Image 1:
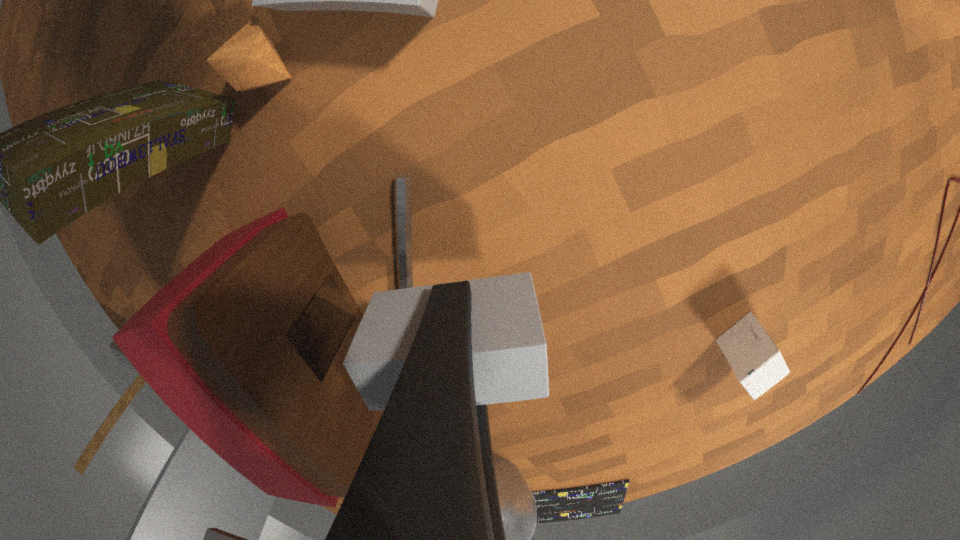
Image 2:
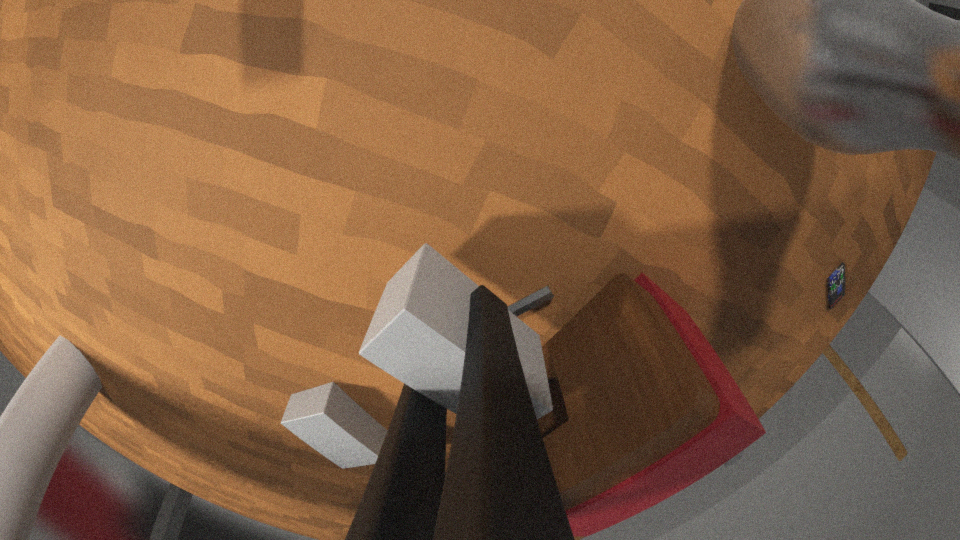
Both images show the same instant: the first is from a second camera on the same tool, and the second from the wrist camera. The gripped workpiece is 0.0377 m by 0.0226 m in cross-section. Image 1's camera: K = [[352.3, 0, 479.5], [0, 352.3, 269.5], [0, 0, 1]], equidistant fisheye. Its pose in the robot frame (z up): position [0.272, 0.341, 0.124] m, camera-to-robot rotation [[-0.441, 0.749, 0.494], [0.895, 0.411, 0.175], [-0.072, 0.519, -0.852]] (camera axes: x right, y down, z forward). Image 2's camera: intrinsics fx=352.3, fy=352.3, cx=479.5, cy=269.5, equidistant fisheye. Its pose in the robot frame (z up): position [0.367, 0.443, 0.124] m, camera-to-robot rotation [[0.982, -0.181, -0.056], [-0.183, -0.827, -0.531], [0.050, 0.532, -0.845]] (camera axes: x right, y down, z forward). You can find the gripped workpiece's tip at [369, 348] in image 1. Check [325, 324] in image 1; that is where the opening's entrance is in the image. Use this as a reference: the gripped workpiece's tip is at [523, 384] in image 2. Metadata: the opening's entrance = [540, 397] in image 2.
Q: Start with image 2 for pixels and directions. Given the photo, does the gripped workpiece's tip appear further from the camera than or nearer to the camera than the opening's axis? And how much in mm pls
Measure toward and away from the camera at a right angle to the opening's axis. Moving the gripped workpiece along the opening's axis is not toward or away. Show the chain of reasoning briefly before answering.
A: Image 2: tip at [523, 384], opening at [540, 397]
Image 1: tip at [369, 348], opening at [325, 324]
Let g be the gap along the axis, d the offset away from image 2's camera, and s the offset downward in image 2
s ≈ -2.0 mm
In image 2 it looks 7.6 mm out along the axis: 0.79 g + 0.62 d + 0.01 s = 7.6
In image 1 it looks 11.3 mm across the axis (down is positive): -0.96 d - 0.27 s = 11.3
Solving: g = 18.4 mm, d = -11.2 mm
Final answer: 11.2 mm nearer
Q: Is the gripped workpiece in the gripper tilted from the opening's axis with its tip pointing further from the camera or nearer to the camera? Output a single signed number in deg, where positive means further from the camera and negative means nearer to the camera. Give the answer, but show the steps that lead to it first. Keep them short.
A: If it were straight, the gripped workpiece would be seen about 55° from end-on
It's seen about 53° from end-on
Its back end leans 55 - 53 = 2° nearer to the camera, so its tip points further from the camera
Final answer: 2
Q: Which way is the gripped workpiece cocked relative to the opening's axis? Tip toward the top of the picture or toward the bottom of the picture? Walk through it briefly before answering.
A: Tip at [523, 384]
50 mm back along its center line: [416, 309]
If it were straight, that would be at [402, 330]
The difference has a component of 24.2 px toward the top of the picture
At about 3.16 px/mm, that's 24.2 / 3.16 = 7.7 mm
Its back end leans asin(7.7 / 50) = 9° that way, so its tip points toward the bottom of the picture
Final answer: down
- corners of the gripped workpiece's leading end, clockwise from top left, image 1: [372, 294], [389, 337], [368, 408], [342, 363]
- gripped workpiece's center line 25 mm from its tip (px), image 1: [438, 342]
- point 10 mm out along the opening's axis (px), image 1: [345, 320]
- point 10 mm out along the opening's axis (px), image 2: [522, 389]
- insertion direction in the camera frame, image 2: [0.81, 0.47, 0.35]
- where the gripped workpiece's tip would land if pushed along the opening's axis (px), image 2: [557, 398]
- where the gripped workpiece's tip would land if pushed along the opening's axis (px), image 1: [329, 354]
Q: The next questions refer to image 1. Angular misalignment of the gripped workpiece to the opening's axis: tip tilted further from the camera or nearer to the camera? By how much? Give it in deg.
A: 8° nearer
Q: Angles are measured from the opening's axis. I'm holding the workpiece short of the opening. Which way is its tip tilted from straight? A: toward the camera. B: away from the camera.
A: A
